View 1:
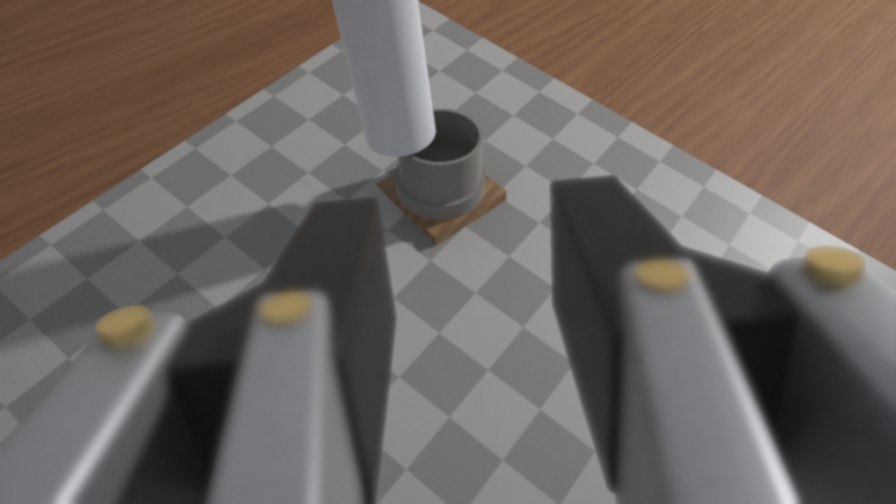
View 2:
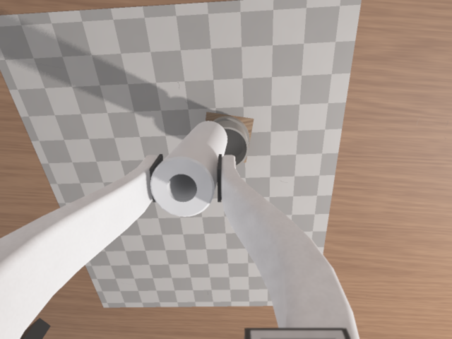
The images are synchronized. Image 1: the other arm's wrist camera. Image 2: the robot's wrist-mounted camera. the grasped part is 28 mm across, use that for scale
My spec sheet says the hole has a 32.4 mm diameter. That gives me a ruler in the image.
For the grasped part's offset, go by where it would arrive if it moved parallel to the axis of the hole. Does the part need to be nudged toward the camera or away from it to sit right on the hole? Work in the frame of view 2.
Away from it

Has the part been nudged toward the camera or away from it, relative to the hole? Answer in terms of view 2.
Toward it

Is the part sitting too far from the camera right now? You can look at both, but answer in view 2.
No

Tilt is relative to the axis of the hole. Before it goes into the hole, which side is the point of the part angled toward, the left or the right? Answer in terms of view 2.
It's angled toward the right.

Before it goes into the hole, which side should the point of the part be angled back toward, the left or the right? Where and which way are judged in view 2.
It should be angled back toward the left.

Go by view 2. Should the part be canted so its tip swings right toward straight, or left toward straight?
Left

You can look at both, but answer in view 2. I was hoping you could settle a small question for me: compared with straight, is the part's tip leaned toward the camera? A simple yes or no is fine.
No

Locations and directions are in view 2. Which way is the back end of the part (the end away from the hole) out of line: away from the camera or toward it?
Toward it

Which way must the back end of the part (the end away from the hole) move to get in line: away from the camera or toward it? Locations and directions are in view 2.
Away from the camera

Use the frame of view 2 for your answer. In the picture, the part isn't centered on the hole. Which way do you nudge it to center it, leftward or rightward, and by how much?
Rightward, 14.4 mm

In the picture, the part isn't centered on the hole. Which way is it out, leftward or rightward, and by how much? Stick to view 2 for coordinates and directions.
Leftward, 14.4 mm

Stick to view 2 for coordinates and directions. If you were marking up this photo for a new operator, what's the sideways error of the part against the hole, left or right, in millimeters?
Left, 14.4 mm
